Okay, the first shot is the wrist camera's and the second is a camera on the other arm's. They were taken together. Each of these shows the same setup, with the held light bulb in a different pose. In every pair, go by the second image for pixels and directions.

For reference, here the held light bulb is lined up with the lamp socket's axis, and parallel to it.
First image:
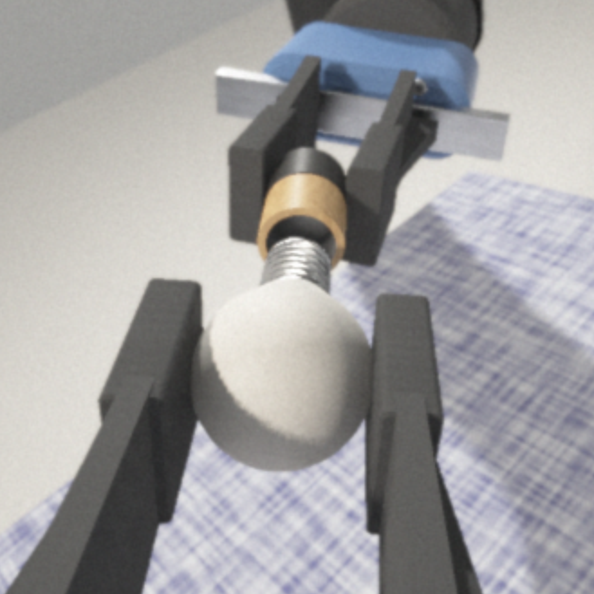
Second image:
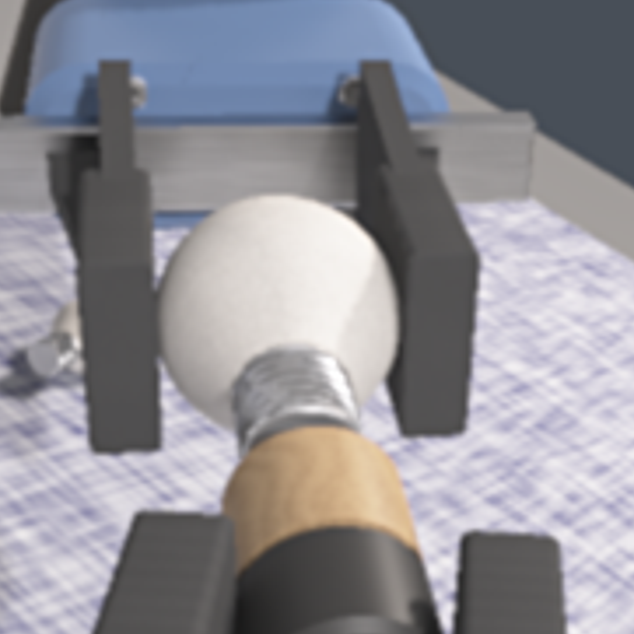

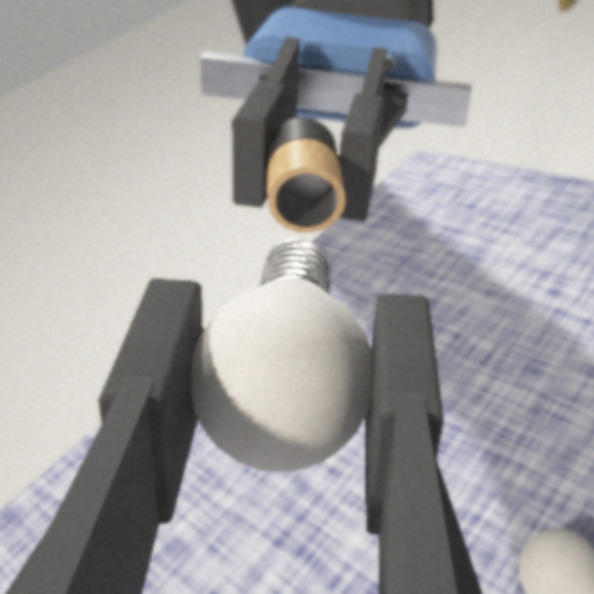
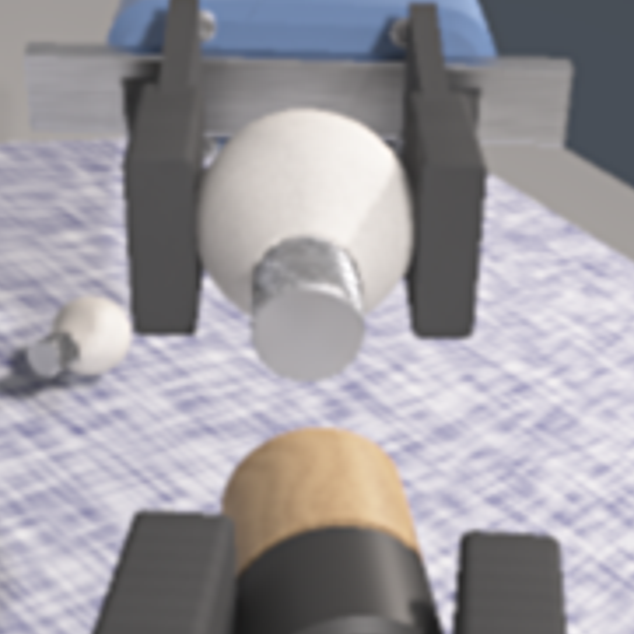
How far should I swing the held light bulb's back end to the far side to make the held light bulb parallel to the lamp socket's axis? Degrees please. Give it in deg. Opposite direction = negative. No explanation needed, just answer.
-0.8
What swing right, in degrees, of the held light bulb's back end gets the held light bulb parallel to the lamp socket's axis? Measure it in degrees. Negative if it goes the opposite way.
-5.7
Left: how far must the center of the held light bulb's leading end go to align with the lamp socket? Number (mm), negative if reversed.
3
